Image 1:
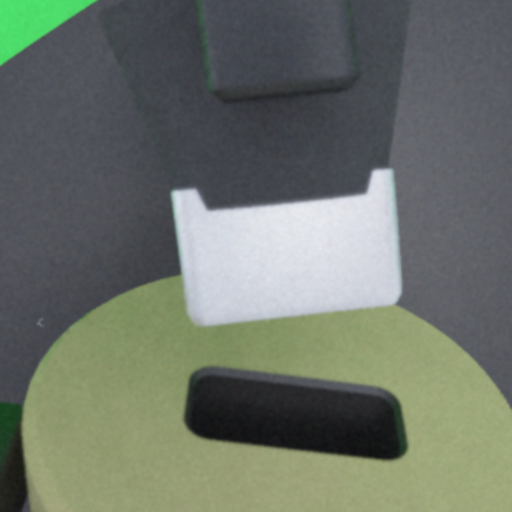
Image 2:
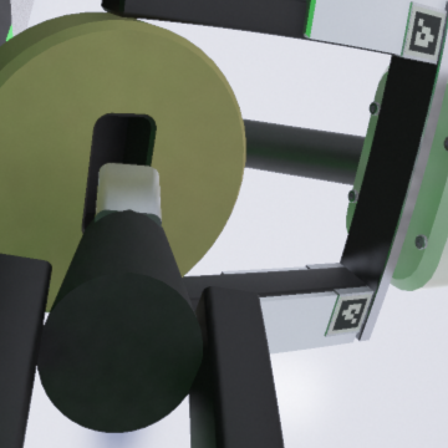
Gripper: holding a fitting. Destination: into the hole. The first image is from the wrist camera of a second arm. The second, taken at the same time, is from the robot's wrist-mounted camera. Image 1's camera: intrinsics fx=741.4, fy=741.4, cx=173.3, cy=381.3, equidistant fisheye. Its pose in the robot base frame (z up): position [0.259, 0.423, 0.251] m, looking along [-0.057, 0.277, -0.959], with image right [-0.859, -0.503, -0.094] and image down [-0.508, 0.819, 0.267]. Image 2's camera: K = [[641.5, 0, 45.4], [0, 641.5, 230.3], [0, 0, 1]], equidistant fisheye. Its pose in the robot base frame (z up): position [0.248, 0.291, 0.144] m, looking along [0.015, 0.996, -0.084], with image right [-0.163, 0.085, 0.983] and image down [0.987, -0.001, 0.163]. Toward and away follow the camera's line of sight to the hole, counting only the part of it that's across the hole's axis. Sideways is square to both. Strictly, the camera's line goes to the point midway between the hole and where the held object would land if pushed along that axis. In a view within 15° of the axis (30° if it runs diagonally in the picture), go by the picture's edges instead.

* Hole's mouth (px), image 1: (297, 411)
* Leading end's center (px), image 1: (293, 305)
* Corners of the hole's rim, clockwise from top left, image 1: (196, 367), (393, 392), (404, 458), (188, 432)
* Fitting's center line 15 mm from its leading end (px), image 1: (282, 198)
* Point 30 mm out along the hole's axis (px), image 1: (338, 233)
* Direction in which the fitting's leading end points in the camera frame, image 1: [0.13, 0.94, 0.31]
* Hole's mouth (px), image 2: (118, 178)
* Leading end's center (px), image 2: (123, 217)
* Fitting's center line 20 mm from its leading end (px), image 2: (122, 277)
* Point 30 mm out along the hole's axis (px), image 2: (173, 231)
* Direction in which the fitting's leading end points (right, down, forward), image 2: [0.11, -0.61, 0.78]
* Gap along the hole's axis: 15.5 mm
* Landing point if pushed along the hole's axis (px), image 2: (99, 191)
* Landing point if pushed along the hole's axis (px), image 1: (276, 388)

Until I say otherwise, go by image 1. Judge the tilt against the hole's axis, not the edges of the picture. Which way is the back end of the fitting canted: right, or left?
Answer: It's canted left.

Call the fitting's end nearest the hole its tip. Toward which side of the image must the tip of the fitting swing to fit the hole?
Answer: Left

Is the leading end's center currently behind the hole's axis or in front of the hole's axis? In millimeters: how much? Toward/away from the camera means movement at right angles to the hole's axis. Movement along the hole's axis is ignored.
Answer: 4.0 mm behind

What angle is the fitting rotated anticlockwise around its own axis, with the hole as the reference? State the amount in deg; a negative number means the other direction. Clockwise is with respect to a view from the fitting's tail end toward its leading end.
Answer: 5

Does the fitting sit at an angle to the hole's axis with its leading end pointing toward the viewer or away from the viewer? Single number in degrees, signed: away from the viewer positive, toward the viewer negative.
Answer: -19

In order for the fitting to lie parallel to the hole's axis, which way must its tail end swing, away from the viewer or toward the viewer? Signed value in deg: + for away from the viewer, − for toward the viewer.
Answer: -19

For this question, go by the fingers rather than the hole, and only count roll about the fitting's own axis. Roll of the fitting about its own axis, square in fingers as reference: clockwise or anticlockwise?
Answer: Anticlockwise

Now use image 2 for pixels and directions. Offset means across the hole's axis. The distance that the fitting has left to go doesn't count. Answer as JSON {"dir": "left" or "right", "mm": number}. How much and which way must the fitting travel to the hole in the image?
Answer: {"dir": "right", "mm": 5.5}

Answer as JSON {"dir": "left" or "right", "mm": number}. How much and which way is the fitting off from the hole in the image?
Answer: {"dir": "left", "mm": 5.5}
